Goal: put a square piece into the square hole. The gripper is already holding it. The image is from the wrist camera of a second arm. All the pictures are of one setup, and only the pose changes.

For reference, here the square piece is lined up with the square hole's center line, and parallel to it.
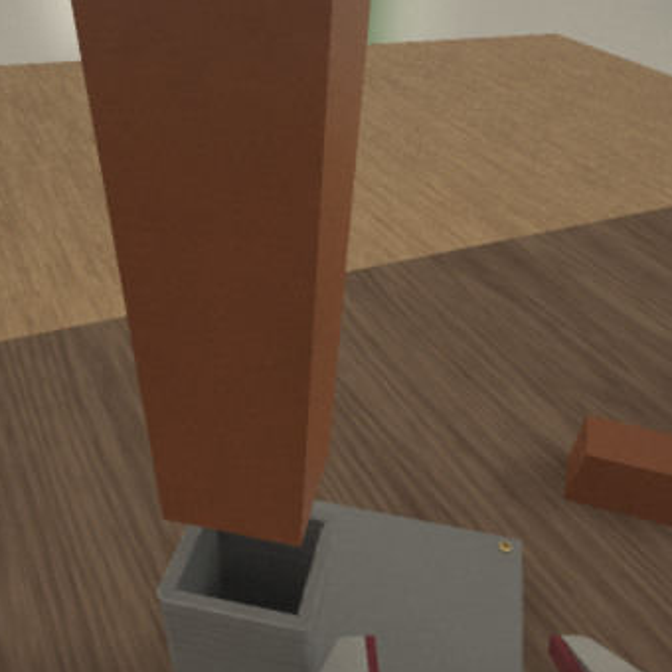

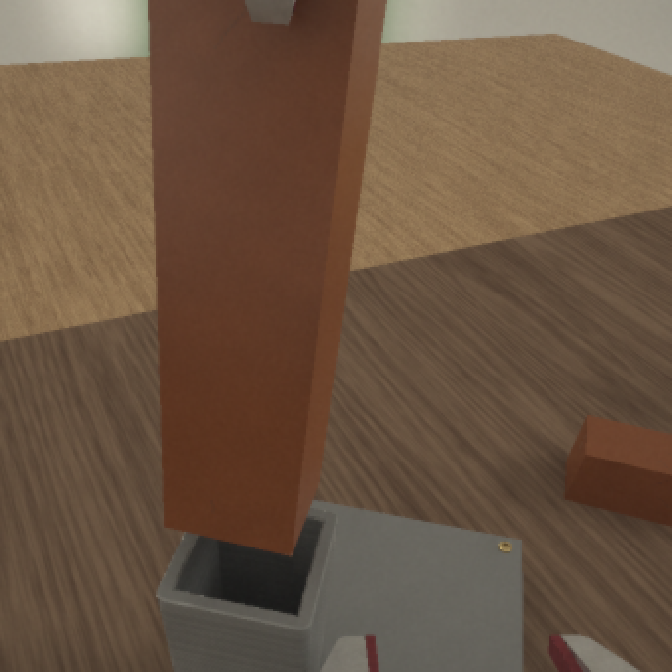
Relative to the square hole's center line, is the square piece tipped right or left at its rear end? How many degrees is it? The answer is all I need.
right, 4°
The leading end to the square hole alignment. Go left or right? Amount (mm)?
right, 1 mm
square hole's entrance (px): (252, 551)
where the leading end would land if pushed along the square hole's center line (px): (248, 537)

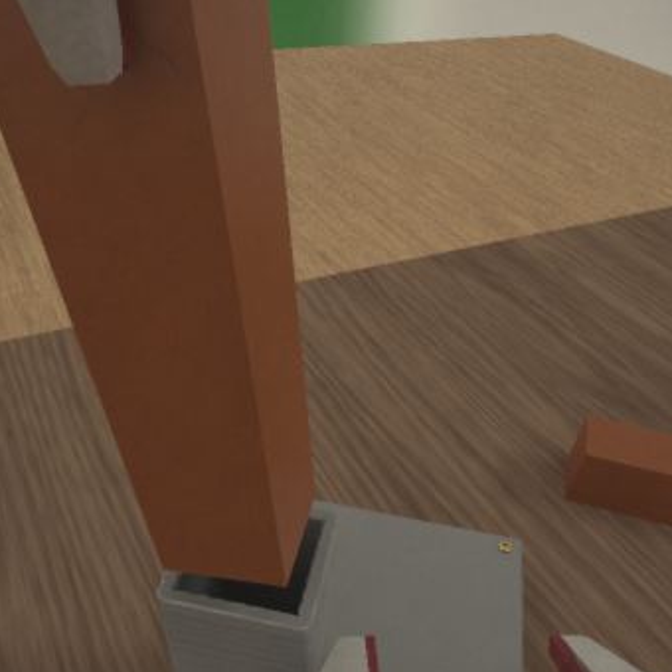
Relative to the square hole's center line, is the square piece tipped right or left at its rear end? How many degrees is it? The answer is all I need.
left, 7°
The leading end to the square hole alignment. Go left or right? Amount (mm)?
right, 2 mm
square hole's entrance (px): (252, 551)
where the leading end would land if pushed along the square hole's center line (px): (243, 549)

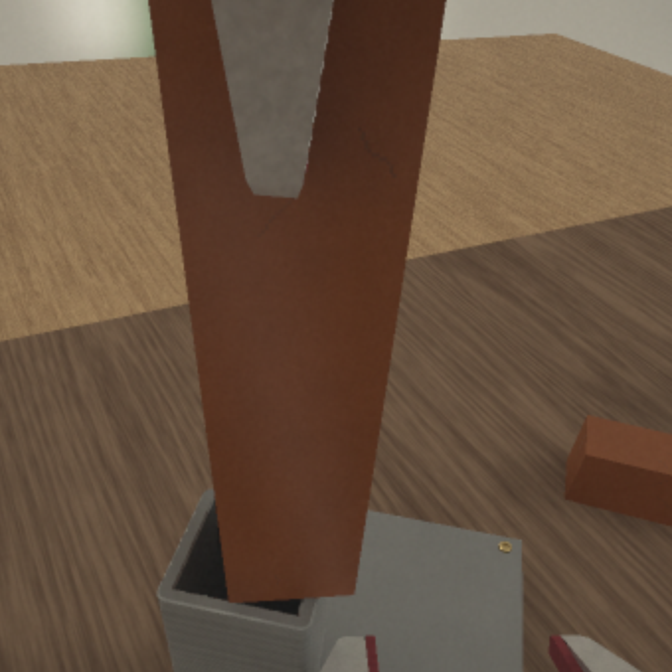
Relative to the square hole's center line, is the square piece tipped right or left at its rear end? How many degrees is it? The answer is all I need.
left, 1°
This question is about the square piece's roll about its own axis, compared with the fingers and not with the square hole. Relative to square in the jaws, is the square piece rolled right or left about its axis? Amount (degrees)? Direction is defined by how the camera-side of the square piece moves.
right, 9°
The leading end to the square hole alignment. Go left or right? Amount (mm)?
left, 7 mm
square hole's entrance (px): (252, 551)
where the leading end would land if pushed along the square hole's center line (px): (288, 551)

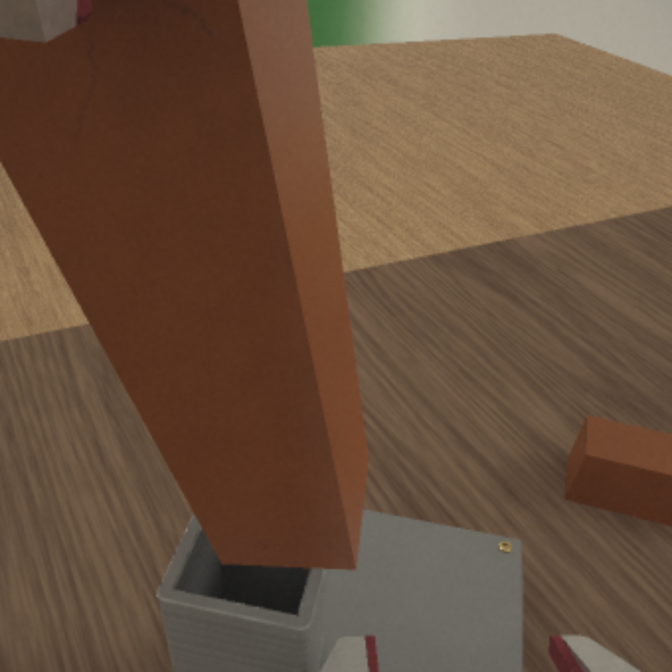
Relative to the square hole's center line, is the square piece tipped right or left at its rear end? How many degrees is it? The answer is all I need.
left, 12°
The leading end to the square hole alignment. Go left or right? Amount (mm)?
left, 8 mm
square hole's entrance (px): (252, 551)
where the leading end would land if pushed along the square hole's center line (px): (295, 562)

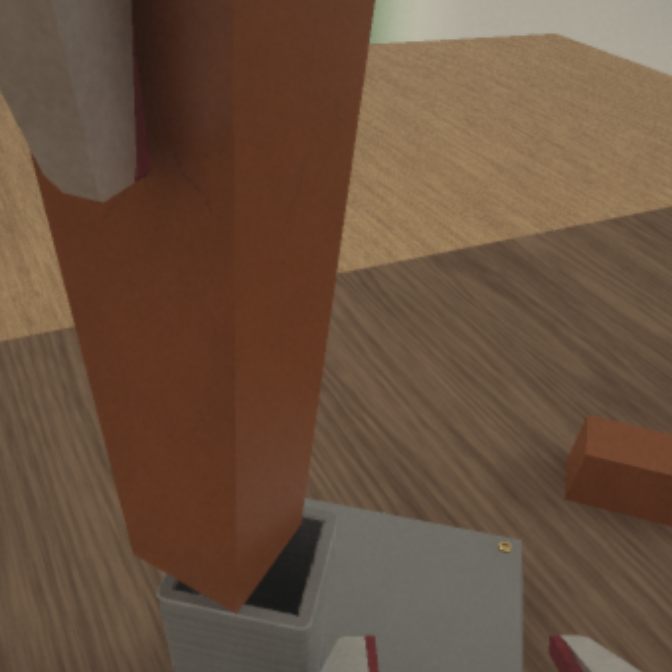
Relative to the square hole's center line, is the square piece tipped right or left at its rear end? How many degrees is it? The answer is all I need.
right, 1°
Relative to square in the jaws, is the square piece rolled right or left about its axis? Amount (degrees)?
left, 8°
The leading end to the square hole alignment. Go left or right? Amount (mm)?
right, 6 mm
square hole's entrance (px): (252, 551)
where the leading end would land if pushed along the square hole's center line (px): (220, 546)

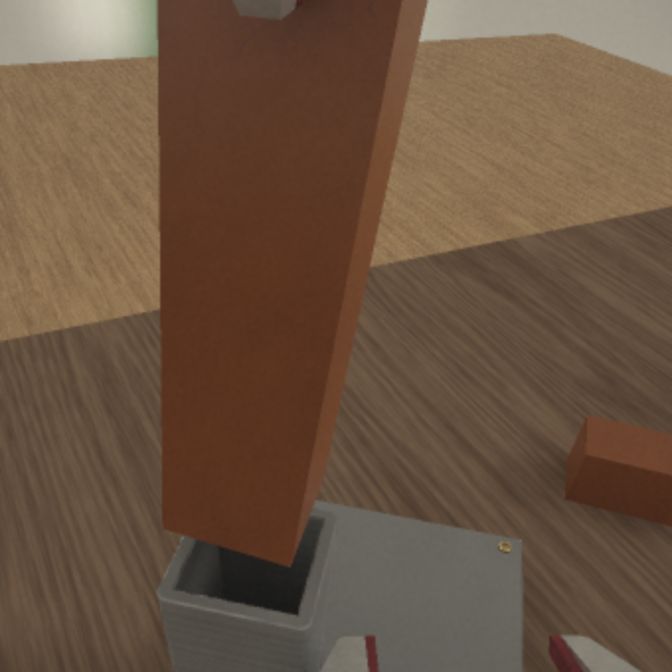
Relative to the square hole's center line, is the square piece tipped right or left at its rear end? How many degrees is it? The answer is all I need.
right, 6°
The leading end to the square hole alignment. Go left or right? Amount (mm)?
right, 1 mm
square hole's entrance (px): (252, 551)
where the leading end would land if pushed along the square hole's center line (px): (249, 543)
